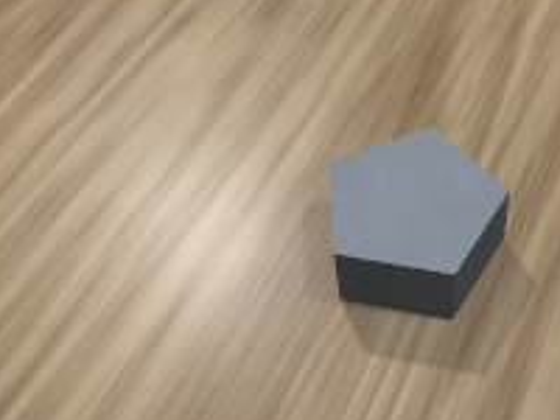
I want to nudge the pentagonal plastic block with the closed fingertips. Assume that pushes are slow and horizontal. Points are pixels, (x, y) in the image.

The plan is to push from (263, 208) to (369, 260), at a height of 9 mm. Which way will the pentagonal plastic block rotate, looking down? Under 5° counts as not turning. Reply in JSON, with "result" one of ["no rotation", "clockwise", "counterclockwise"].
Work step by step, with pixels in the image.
In the image, it goes mostly right.
The center of mass is at (412, 223).
The push's line passes below the center of mass.
Pushing right, below the center of mass, turns it counterclockwise.
Answer: {"result": "counterclockwise"}
